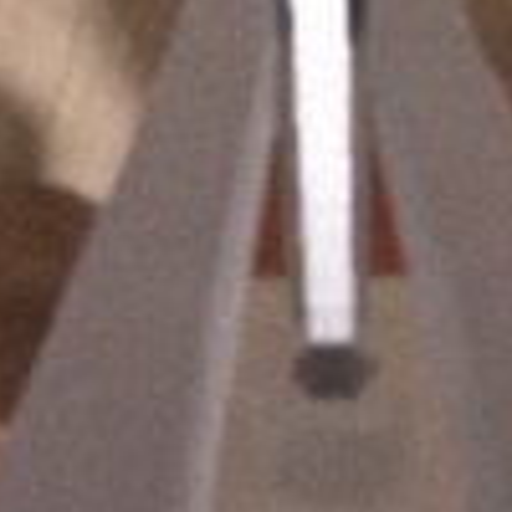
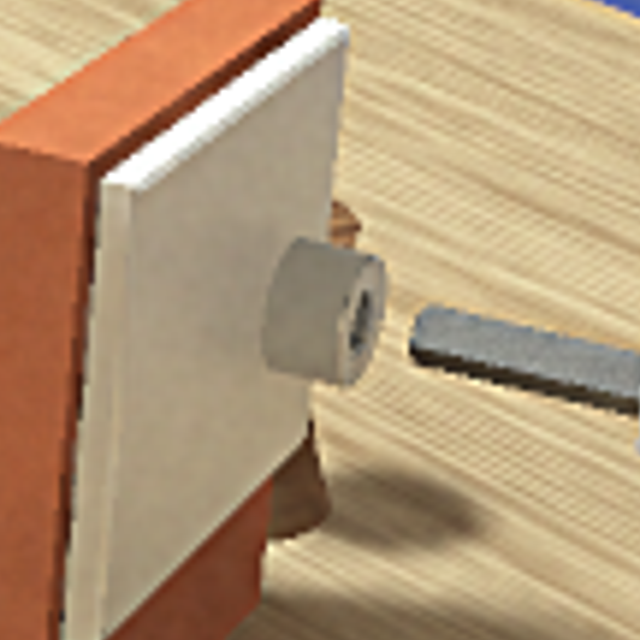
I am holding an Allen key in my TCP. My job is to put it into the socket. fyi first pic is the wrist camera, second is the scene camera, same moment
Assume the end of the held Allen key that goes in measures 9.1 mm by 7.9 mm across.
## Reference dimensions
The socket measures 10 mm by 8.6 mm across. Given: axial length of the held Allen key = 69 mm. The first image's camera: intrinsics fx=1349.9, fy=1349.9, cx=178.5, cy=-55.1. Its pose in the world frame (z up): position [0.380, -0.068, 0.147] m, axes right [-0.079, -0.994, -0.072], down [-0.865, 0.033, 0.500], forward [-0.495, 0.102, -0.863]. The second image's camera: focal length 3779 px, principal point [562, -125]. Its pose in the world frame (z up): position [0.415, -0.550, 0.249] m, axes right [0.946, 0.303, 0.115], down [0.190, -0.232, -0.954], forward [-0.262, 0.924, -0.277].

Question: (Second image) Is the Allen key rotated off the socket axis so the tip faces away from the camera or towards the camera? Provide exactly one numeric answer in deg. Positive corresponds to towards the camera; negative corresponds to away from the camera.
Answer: 0
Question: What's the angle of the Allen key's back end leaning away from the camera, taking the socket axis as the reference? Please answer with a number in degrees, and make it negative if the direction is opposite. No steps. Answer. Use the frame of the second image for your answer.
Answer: 0
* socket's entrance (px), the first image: [330, 367]
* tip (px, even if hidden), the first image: [329, 317]
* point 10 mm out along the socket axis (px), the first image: [328, 305]
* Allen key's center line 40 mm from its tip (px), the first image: [320, 26]
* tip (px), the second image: [418, 333]
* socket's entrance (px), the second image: [363, 322]
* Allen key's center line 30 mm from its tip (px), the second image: [615, 379]
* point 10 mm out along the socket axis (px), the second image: [428, 337]
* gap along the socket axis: 8 mm
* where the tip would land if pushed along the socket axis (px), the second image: [363, 320]
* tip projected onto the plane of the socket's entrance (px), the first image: [331, 369]
